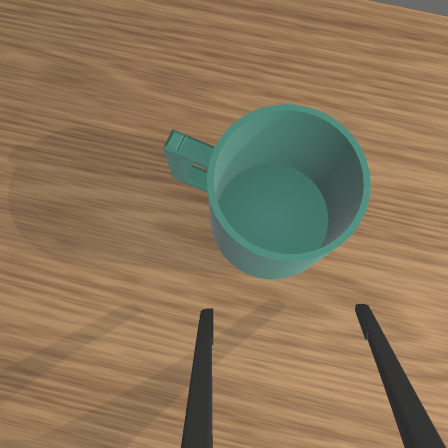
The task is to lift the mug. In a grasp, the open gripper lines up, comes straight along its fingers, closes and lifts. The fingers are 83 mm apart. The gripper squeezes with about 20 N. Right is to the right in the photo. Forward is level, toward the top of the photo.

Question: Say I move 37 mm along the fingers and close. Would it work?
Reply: No
